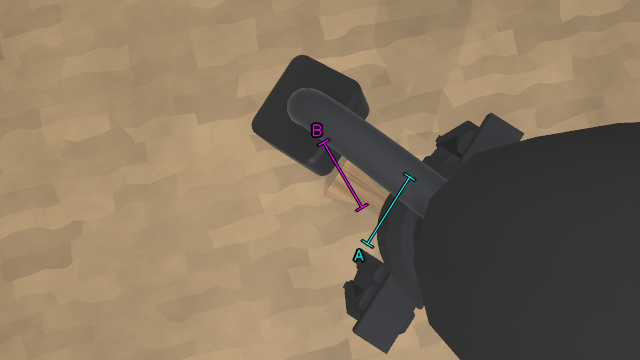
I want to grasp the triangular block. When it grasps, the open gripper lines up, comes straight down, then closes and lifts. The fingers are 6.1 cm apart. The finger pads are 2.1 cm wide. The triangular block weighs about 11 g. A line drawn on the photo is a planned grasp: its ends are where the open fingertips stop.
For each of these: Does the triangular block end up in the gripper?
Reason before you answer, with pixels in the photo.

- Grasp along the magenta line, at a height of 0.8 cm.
Open fingertips: [323, 142] and [361, 207]
Way in: a finger hits the triangular block at [378, 208].
Answer: No
